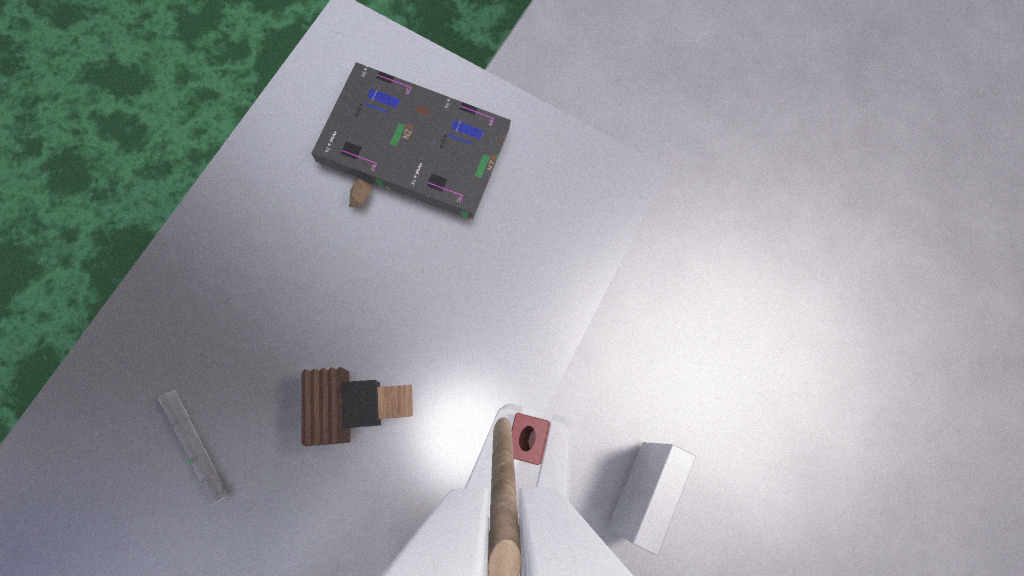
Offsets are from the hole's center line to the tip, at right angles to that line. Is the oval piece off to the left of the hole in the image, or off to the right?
It's off to the left.

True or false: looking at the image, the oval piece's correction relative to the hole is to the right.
True

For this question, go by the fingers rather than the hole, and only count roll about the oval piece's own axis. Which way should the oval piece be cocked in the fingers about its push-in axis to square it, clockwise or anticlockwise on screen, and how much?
anticlockwise, 9°

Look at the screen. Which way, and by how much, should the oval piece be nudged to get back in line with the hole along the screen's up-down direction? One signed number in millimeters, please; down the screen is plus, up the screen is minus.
+1.8 mm

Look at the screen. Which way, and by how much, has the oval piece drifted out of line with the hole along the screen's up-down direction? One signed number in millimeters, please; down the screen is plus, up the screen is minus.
-1.8 mm

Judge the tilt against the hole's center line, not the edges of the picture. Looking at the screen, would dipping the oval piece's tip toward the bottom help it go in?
Yes

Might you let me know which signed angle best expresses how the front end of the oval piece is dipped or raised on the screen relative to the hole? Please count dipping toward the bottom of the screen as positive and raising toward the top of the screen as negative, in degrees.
-16°

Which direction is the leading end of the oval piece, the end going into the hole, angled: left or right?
left

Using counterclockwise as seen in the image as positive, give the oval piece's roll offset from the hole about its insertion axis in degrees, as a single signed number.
6
